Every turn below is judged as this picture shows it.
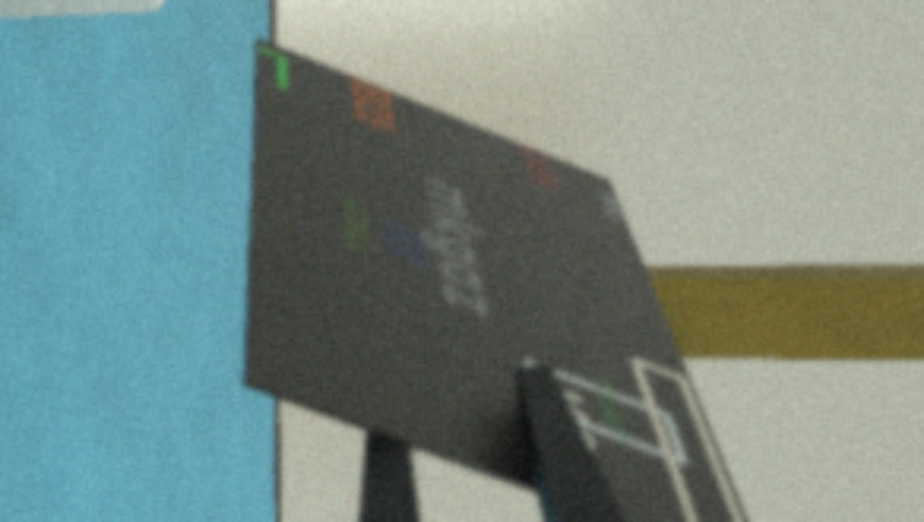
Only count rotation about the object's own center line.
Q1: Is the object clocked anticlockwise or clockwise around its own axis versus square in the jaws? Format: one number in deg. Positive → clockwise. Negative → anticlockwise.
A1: 29
